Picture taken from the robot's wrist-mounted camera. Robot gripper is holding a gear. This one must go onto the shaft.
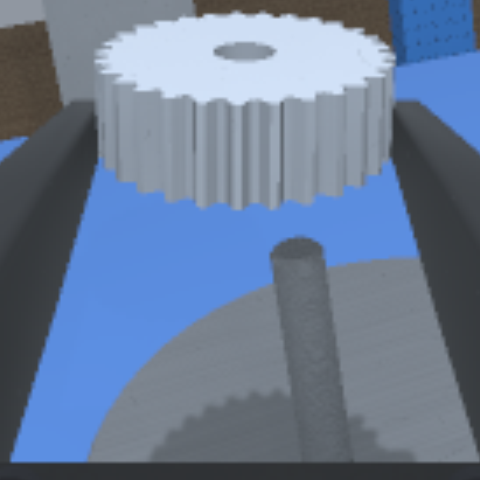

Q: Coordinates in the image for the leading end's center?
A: [244, 142]
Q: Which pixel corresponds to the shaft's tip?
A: [296, 248]
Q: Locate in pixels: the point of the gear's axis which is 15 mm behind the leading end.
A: [244, 62]
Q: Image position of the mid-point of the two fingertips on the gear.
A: [245, 117]
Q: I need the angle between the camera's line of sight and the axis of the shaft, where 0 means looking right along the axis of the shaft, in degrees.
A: 61°
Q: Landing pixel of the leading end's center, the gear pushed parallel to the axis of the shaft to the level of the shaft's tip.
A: [266, 281]
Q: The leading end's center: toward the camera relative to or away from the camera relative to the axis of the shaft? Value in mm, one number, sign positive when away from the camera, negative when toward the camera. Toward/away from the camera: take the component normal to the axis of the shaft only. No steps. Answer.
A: -10.4
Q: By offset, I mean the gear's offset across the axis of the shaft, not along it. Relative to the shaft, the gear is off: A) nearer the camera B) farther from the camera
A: A
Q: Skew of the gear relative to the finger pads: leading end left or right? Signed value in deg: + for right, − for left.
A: 0
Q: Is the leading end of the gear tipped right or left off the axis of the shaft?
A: Left
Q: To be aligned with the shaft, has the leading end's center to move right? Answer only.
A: Yes
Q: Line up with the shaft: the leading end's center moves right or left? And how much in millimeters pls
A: Right, 6.6 mm
